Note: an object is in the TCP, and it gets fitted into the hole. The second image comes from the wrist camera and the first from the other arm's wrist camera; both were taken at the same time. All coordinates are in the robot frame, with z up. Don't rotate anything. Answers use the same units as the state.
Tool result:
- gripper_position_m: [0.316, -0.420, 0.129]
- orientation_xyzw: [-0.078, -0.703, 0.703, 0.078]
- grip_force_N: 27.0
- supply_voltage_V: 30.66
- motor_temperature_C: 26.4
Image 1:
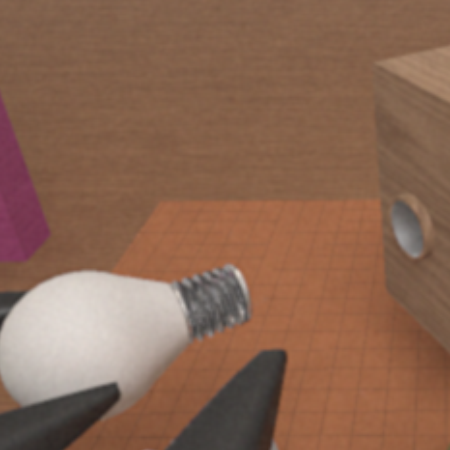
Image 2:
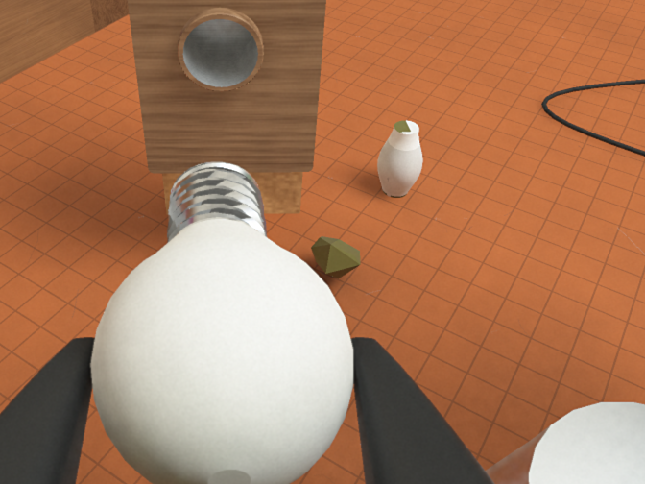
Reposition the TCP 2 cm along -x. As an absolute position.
[0.296, -0.420, 0.129]
